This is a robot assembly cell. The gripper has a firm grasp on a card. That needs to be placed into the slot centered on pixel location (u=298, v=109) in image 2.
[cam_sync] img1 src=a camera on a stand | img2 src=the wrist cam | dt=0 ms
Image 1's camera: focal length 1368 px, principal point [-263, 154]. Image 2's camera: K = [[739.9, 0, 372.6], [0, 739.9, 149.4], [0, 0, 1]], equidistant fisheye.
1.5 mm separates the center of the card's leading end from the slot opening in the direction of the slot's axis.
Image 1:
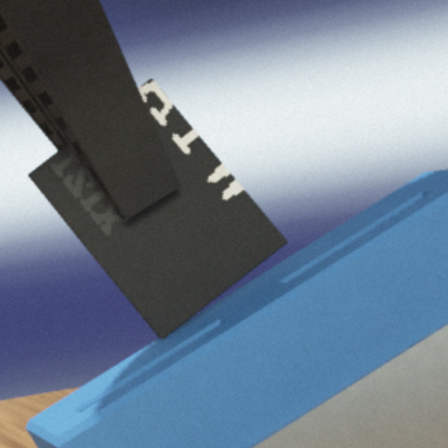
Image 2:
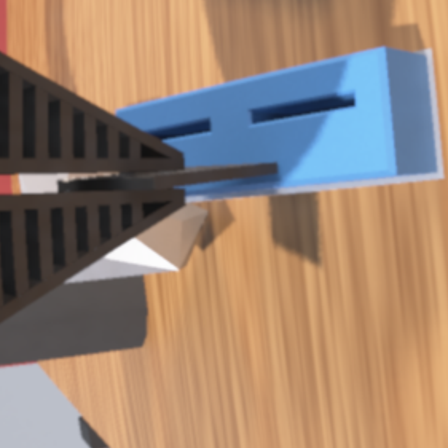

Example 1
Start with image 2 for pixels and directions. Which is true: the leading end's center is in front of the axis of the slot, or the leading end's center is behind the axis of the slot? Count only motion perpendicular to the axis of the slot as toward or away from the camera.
behind
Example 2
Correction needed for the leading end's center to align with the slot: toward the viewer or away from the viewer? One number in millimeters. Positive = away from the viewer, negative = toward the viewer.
-16.3
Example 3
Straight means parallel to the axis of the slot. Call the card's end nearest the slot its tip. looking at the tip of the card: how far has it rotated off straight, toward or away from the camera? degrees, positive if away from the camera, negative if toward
+7°
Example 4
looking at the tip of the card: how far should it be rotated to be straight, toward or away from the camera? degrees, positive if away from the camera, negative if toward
-7°
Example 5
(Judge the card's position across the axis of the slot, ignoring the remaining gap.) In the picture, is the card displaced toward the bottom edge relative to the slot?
Yes
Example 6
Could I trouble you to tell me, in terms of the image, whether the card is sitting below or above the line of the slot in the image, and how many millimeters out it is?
Below, 11.3 mm
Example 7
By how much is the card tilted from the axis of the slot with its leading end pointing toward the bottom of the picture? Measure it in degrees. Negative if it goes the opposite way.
-3
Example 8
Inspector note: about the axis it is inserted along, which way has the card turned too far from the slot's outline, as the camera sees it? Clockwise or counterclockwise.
clockwise
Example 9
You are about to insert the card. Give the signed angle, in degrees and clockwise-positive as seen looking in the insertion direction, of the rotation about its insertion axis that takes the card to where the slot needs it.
-3°
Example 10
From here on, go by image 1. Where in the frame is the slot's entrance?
[150, 365]
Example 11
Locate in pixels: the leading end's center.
[223, 291]
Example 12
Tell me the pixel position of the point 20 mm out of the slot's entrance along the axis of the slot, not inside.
[75, 247]
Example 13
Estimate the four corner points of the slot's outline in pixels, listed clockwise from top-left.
[77, 408], [218, 320], [223, 321], [81, 410]
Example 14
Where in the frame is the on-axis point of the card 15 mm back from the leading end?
[160, 213]
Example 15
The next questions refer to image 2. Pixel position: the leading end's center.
[227, 170]
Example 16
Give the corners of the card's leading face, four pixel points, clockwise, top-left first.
[181, 166], [278, 161], [279, 173], [182, 177]
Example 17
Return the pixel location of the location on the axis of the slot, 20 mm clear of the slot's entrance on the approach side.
[217, 104]
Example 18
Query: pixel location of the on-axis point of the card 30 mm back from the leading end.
[111, 183]
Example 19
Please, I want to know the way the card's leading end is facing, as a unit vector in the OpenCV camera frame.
[0.47, -0.05, 0.88]
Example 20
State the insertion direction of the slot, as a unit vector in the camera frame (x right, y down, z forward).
[0.56, 0.00, 0.83]
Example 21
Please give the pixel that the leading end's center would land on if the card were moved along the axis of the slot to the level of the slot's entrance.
[233, 169]
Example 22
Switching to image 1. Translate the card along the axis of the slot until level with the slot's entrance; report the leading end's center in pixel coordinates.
[229, 299]
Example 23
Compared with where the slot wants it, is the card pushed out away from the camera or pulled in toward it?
Pushed out
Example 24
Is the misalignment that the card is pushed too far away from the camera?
Yes
